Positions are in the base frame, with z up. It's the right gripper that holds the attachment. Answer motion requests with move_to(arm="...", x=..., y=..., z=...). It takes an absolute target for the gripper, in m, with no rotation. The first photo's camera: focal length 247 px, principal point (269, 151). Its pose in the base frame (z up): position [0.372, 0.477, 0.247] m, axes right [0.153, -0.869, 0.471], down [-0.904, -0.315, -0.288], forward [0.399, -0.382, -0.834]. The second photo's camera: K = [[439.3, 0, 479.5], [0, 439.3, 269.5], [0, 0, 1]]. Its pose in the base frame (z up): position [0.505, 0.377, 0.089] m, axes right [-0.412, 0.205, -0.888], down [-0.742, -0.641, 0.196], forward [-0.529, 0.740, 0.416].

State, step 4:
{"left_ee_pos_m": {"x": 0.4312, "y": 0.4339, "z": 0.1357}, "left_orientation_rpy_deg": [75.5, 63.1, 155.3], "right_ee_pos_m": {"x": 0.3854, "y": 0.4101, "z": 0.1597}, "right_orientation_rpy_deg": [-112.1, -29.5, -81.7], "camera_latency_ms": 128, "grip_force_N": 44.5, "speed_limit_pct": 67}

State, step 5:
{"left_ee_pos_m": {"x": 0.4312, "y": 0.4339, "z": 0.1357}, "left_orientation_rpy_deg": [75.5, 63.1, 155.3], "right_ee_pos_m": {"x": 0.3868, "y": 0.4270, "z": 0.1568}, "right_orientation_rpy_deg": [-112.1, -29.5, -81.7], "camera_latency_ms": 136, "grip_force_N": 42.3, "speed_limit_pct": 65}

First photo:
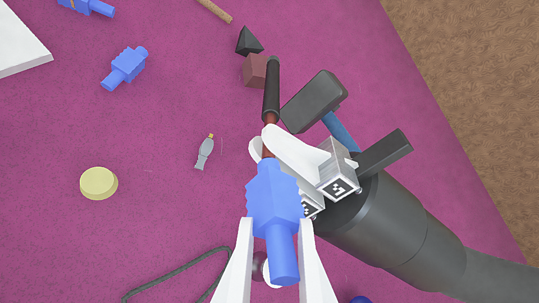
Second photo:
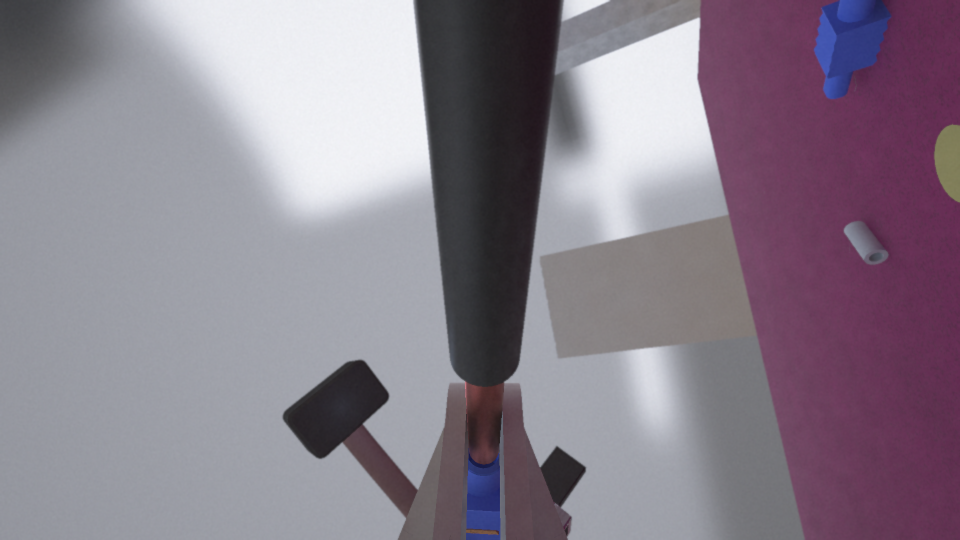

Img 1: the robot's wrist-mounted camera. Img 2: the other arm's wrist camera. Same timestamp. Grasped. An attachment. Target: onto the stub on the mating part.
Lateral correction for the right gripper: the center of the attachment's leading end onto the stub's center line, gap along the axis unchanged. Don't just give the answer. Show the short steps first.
Now at {"x": 0.3868, "y": 0.4270, "z": 0.1568}
Move by {"x": -0.0001, "y": 0.0000, "z": -0.0002}
x: 0.3868 - 0.0001 = 0.3867
y: 0.4270 + 0.0000 = 0.4270
z: 0.1568 - 0.0002 = 0.1566
Answer: move_to(arm="right", x=0.3867, y=0.4270, z=0.1566)
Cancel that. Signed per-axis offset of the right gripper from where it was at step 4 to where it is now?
{"x": 0.0014, "y": 0.0169, "z": -0.0029}
